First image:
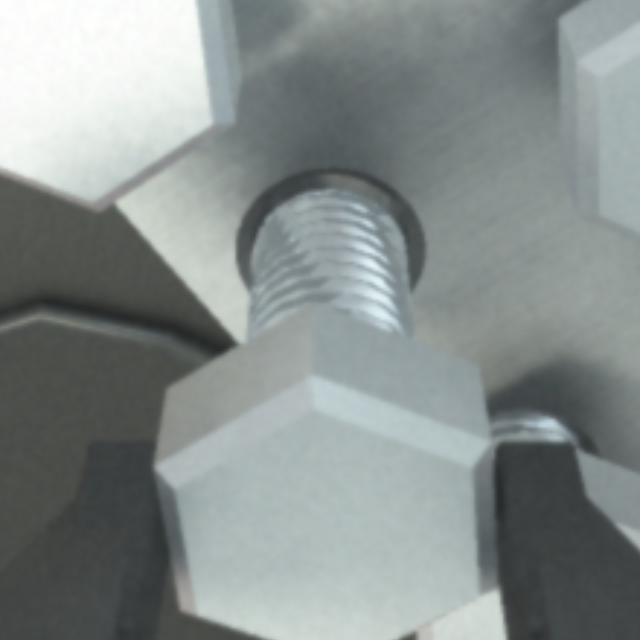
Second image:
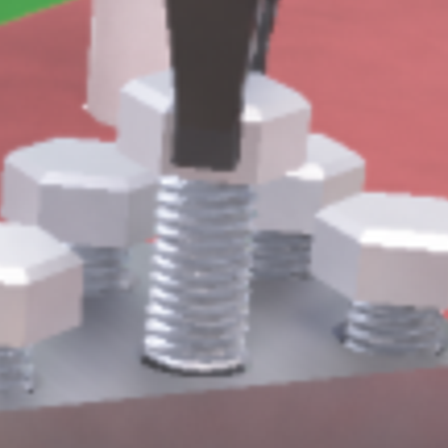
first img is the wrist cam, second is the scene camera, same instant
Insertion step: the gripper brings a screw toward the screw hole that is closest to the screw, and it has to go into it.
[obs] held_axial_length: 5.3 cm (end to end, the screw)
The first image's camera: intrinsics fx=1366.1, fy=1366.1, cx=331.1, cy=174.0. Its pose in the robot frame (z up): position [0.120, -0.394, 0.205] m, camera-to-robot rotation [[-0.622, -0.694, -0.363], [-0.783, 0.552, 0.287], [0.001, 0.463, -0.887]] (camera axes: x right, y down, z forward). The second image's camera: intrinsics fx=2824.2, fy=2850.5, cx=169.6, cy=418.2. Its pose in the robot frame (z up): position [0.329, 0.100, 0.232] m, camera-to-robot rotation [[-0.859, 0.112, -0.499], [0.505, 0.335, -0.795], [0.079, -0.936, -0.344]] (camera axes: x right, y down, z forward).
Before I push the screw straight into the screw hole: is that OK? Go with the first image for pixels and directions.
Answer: Yes. It's lined up and straight, so push it straight in.
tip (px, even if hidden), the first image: (329, 253)
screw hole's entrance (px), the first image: (330, 252)
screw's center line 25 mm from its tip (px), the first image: (330, 368)
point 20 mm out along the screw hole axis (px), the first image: (330, 341)
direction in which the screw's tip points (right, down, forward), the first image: [0.00, -0.46, 0.89]
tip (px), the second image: (193, 355)
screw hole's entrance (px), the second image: (193, 356)
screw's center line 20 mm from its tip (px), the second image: (202, 256)
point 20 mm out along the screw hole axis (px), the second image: (202, 257)
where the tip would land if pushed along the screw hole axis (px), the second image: (193, 356)
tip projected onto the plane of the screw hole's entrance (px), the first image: (329, 252)
